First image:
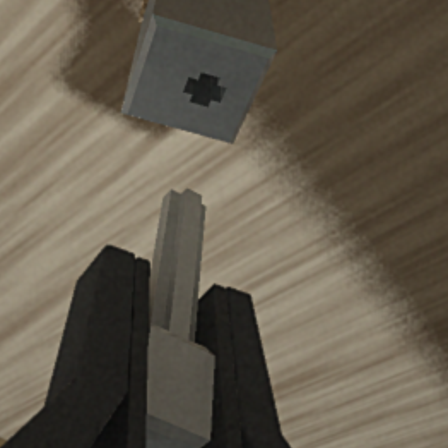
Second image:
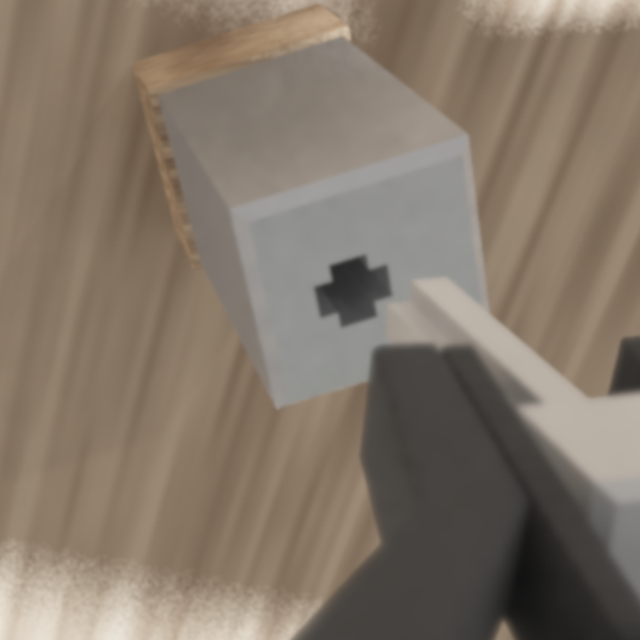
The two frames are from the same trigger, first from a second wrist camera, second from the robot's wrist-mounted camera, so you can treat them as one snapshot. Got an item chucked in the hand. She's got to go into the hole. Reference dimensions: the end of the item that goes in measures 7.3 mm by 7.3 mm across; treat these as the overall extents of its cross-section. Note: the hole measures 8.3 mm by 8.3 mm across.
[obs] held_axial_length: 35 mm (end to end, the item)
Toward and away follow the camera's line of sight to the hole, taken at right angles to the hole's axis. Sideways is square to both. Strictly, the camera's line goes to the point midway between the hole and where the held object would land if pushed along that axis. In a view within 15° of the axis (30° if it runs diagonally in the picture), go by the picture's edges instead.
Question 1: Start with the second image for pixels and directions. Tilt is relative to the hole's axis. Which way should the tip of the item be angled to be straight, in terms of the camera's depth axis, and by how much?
Toward the camera, 3°

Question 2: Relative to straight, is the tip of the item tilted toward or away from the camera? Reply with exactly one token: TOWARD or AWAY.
AWAY

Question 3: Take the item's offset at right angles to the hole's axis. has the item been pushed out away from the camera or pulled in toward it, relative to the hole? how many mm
pulled in toward the camera, 8.0 mm

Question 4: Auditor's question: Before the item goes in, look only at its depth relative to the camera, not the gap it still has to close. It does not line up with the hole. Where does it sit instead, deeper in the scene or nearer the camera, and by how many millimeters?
Nearer the camera, 8.0 mm

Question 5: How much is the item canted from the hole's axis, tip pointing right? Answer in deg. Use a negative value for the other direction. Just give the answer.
-4

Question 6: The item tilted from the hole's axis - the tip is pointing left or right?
Left

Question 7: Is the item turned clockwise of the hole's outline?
Yes.

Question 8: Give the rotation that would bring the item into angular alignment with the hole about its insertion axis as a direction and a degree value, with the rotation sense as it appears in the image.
anticlockwise 14 deg

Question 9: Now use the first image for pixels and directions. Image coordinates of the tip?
(184, 201)

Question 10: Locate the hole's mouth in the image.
(204, 90)

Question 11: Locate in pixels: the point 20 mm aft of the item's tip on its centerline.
(169, 318)

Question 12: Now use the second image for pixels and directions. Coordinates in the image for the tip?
(424, 315)

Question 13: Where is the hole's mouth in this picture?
(353, 291)

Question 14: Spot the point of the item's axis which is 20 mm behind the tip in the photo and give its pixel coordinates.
(542, 428)

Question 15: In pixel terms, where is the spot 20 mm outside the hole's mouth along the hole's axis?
(428, 390)

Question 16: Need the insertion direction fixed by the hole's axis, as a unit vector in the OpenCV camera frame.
[-0.09, -0.45, 0.89]

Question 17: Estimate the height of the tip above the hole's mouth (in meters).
0.0208 m

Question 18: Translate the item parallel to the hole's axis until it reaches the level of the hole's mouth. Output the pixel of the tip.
(345, 219)

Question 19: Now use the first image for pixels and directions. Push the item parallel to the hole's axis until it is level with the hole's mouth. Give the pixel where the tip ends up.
(189, 120)
